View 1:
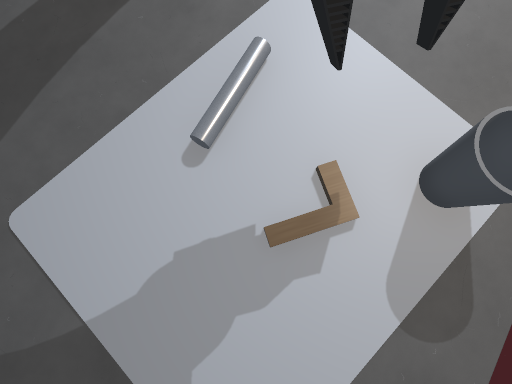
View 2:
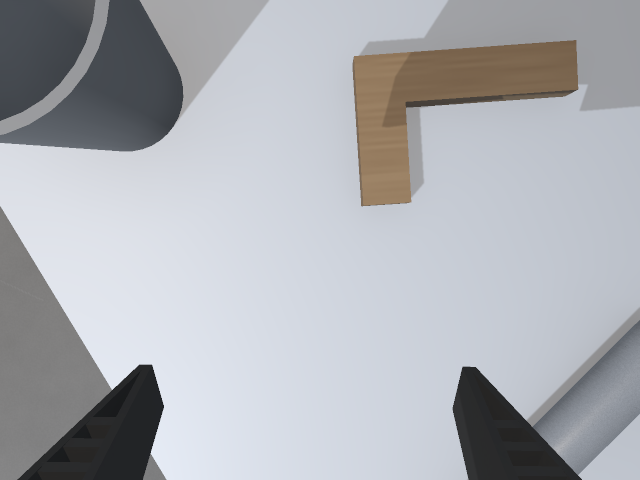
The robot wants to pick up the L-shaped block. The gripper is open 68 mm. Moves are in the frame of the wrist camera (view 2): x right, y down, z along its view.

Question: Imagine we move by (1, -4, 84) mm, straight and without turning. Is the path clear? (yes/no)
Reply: yes

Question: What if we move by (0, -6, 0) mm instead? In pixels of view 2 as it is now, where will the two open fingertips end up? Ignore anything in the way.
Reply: (158, 360) and (457, 362)

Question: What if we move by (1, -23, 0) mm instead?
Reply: (164, 287) and (463, 289)

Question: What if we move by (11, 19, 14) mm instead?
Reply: (218, 442) and (482, 444)
